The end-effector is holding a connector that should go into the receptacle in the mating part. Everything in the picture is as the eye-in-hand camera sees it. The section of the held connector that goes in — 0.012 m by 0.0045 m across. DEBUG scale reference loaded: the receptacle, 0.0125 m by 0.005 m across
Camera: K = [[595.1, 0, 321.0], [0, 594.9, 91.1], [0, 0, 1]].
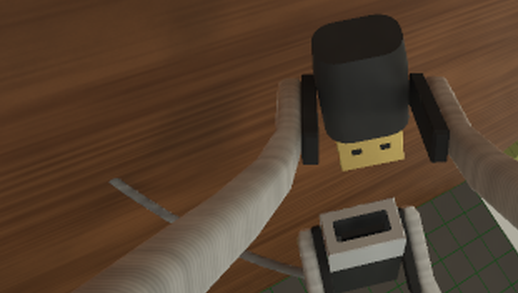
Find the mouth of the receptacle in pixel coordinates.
(361, 225)

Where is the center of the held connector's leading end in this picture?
(370, 156)

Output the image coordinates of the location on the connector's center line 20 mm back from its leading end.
(362, 90)

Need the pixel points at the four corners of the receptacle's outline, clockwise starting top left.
(331, 221), (386, 209), (392, 230), (337, 243)

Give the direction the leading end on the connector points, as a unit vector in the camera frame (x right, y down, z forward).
[0.13, 0.63, 0.77]

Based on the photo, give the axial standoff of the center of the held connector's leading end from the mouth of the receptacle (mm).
25.0

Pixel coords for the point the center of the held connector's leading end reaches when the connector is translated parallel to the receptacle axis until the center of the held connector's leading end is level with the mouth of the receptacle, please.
(368, 202)

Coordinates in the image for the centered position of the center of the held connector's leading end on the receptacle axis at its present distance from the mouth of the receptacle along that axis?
(362, 183)

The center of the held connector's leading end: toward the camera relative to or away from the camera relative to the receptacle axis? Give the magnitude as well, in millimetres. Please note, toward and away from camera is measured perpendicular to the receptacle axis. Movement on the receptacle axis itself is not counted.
5.6 mm away

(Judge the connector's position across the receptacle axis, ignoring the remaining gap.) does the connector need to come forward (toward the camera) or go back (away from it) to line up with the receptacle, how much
forward, 5.6 mm

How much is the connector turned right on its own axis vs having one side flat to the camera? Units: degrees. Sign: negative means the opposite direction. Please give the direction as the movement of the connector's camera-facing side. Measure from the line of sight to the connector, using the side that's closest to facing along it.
6.0

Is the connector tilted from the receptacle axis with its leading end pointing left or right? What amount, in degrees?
5.0° right

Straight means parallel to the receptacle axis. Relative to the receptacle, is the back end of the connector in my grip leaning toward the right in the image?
No

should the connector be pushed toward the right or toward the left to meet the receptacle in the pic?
toward the left

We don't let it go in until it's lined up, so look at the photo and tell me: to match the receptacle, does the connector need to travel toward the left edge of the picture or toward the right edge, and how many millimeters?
Toward the left edge, 1.3 mm

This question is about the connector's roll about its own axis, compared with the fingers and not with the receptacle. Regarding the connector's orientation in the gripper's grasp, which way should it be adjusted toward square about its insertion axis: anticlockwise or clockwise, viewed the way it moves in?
Clockwise

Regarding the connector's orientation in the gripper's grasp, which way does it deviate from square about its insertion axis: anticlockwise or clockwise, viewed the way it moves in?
Anticlockwise

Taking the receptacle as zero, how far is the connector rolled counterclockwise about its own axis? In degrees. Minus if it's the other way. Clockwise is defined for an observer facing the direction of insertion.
-3.1

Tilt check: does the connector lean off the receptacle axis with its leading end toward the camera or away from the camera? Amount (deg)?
8.0° toward
